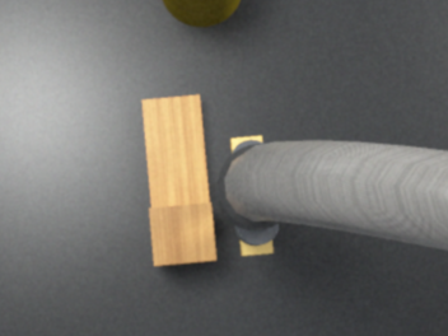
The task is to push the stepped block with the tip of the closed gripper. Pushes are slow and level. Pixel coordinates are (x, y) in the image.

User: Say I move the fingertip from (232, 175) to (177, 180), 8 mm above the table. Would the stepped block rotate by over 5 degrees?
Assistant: Yes
